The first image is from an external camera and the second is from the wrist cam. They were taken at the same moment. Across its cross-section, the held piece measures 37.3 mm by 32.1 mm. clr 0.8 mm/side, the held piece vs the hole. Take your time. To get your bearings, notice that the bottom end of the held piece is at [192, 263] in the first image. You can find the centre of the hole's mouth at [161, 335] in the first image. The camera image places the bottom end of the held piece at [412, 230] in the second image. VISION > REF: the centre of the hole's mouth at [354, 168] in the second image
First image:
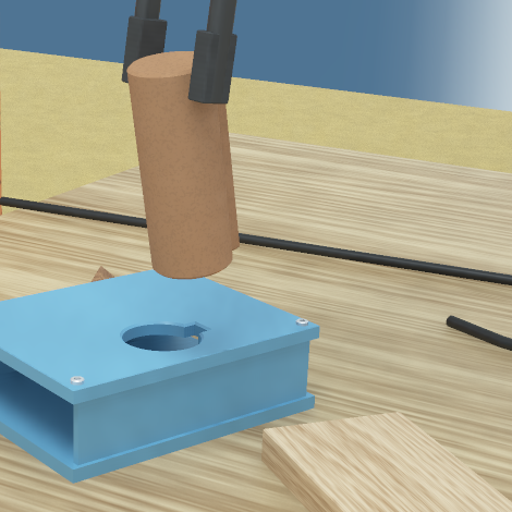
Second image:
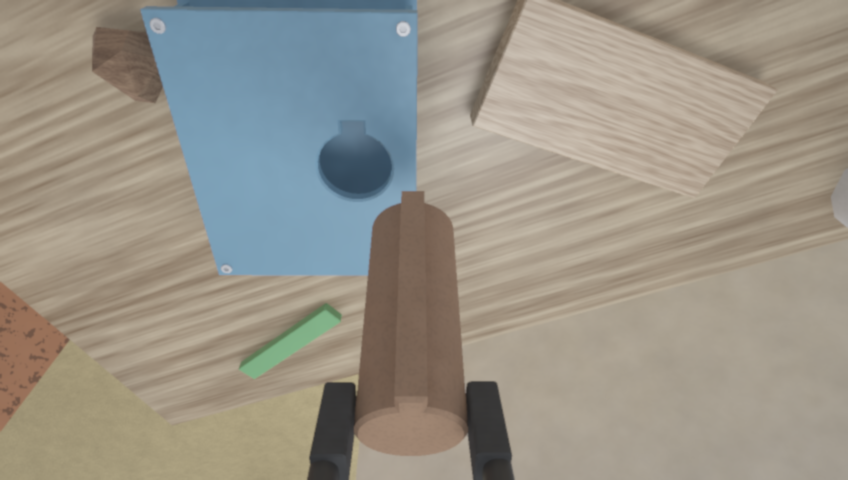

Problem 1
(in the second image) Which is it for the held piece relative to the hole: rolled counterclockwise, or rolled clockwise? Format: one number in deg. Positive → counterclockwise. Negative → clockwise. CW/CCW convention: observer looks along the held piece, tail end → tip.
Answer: 0

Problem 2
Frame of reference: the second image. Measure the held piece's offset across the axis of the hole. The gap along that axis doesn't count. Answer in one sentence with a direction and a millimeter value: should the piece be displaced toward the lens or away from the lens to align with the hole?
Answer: It should be displaced 2.8 mm toward the lens.

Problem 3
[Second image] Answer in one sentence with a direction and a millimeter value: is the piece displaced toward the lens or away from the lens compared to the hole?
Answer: It is displaced 2.8 mm away from the lens.
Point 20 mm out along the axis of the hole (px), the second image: [350, 190]
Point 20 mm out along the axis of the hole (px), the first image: [163, 291]
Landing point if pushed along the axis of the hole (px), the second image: [413, 180]
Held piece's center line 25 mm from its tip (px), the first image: [185, 204]
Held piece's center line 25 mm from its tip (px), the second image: [412, 279]

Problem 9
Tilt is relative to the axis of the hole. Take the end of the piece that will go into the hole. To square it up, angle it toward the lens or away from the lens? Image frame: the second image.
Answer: Away from the lens

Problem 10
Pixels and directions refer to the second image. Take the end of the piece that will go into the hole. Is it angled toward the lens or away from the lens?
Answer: Toward the lens

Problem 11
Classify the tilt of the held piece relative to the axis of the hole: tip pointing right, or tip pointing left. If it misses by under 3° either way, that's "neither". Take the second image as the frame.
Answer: neither
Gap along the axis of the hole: 40.1 mm
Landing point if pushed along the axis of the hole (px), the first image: [189, 357]

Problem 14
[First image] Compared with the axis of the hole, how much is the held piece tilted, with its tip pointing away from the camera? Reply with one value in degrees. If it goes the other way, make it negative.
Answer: 6

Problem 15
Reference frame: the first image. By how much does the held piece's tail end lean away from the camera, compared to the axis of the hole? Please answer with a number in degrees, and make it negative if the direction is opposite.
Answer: -6
